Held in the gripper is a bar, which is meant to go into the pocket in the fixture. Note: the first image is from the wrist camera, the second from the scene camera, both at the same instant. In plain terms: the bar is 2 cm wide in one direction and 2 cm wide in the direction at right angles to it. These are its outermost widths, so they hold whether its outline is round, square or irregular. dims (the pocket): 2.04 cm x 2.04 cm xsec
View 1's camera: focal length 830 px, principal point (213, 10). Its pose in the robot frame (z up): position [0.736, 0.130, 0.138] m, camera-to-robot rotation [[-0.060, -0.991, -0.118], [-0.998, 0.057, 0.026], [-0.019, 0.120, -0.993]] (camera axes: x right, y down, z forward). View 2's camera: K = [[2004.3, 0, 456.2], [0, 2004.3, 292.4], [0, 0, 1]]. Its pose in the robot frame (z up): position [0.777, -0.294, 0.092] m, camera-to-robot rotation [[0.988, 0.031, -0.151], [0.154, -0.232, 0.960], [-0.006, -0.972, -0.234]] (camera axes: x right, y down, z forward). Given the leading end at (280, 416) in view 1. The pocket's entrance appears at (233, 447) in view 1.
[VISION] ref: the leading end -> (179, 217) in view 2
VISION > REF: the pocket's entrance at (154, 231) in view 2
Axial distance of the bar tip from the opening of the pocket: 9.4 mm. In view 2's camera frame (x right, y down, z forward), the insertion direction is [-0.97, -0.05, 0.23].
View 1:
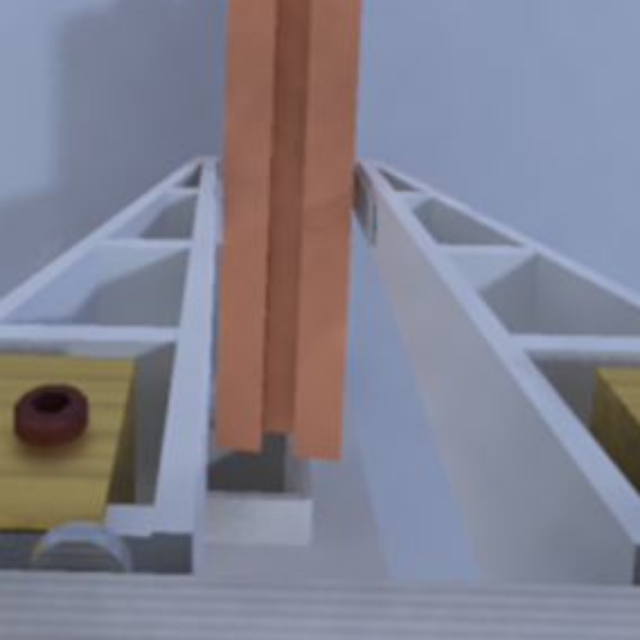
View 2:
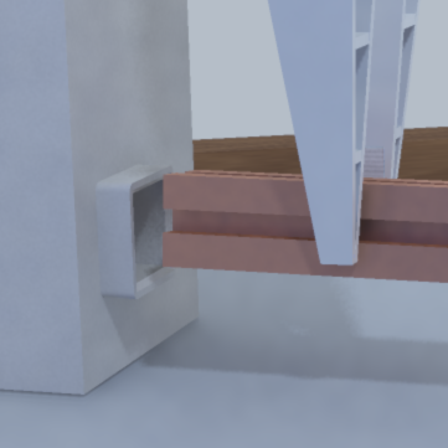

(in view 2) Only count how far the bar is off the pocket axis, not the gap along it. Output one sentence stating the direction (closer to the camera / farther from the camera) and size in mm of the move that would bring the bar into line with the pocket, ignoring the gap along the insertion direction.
Move it 9 mm farther from the camera.
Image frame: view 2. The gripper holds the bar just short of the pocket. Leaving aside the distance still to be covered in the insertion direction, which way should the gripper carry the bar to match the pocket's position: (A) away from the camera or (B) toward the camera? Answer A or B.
A
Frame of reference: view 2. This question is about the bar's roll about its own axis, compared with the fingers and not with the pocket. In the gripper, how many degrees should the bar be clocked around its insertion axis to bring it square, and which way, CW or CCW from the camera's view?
7° CCW
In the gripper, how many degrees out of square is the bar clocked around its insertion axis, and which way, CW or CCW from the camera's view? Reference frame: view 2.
7° CW
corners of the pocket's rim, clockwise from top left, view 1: (179, 411), (286, 414), (295, 488), (172, 484)
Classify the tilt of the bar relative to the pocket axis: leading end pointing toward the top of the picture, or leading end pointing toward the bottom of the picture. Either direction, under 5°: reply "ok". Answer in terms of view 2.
ok
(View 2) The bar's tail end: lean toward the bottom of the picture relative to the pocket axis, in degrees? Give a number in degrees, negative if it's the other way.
0
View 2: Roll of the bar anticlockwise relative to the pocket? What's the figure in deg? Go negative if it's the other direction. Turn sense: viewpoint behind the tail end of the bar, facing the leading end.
-7
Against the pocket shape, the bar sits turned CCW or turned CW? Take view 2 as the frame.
CW
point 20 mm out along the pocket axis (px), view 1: (235, 341)
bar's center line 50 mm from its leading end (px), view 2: (397, 228)
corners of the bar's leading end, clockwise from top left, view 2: (163, 174), (196, 169), (195, 257), (162, 266)
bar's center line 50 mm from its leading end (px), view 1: (291, 131)
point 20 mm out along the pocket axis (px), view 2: (237, 235)
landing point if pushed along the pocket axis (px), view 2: (140, 215)
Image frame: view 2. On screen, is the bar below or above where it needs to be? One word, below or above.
above
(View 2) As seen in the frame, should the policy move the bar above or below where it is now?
Below
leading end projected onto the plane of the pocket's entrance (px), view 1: (279, 467)
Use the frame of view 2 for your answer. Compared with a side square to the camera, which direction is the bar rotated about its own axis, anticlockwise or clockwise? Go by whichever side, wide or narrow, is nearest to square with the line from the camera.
anticlockwise
